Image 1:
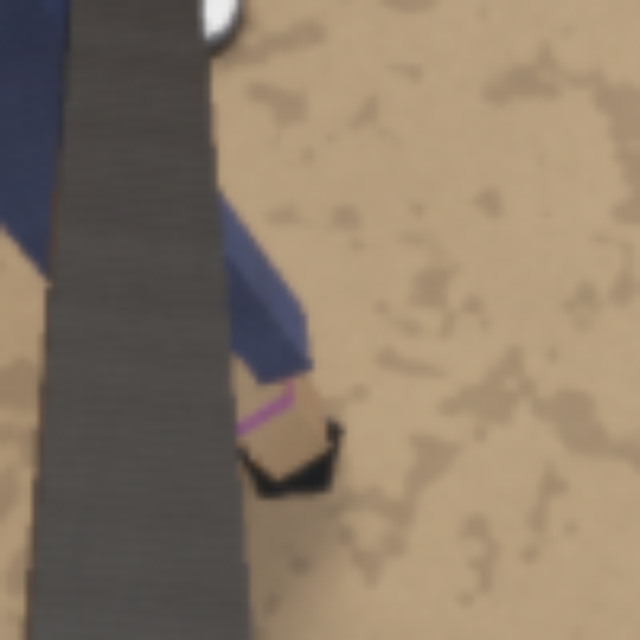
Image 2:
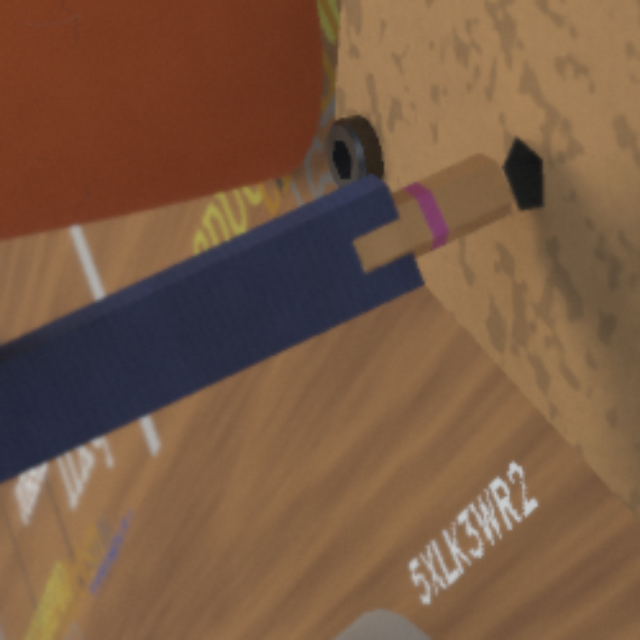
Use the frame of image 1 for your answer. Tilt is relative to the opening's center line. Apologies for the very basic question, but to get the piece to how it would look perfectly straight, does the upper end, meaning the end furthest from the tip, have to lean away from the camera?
No
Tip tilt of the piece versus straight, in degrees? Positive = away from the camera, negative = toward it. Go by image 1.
-10°
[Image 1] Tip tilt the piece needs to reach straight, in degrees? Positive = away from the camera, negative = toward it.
+10°
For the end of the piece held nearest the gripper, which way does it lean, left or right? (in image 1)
left
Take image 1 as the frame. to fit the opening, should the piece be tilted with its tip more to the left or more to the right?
left
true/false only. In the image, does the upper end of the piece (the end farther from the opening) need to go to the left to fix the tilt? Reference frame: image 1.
false
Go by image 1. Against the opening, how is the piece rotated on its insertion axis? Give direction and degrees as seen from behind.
Anticlockwise 22°
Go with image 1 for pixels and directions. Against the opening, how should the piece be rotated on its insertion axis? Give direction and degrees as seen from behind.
Clockwise 22°
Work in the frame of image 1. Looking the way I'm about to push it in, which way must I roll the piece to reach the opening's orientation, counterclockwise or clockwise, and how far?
Clockwise, 22°.
